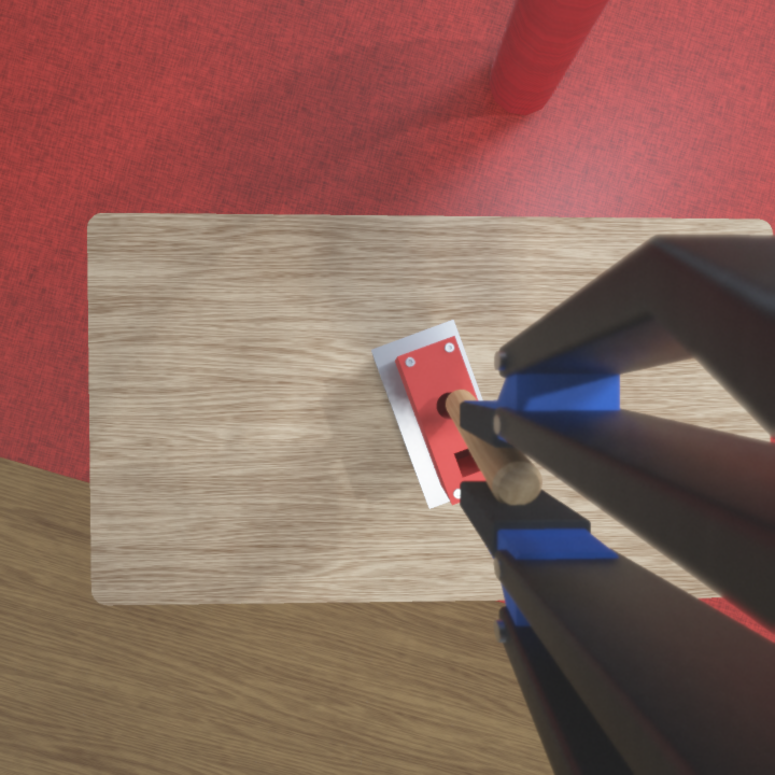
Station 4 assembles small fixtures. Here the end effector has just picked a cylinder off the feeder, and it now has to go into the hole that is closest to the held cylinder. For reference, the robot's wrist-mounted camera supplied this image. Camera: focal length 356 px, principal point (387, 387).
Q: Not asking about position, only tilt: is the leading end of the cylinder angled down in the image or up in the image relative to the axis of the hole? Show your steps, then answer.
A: Leading end at (459, 402)
50 mm back along its center line: (487, 441)
If it were straight, that would be at (489, 410)
The difference has a component of 32.1 px down in the image
At about 2.62 px/mm, that's 32.1 / 2.62 = 12.3 mm
Its rear end leans asin(12.3 / 50) = 14° that way, so its leading end points up in the image
So: Up
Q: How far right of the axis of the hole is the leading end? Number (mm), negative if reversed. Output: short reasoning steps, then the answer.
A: Leading end at (459, 402), hole at (450, 405)
Gap along the axis ≈ 16.2 mm
Pushed straight in, it lands at (453, 401)
Its miss has a component of 3.2 px right
Scale that way ≈ 1.76 px/mm
Offset = 3.2 / 1.76 = 1.8 mm
So: 1.8
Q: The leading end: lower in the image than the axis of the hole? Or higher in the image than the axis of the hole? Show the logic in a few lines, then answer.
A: Leading end at (459, 402), hole at (450, 405)
Gap along the axis ≈ 16.2 mm
Pushed straight in, it lands at (453, 401)
Its miss has a component of 4.6 px up in the image
Scale that way ≈ 1.77 px/mm
Offset = 4.6 / 1.77 = 2.6 mm
So: Higher
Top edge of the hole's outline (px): (450, 392)
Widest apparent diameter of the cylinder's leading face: 24 px
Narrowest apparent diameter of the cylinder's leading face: 22 px
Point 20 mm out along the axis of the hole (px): (457, 408)
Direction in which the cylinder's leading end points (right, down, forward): [-0.02, -0.26, 0.97]
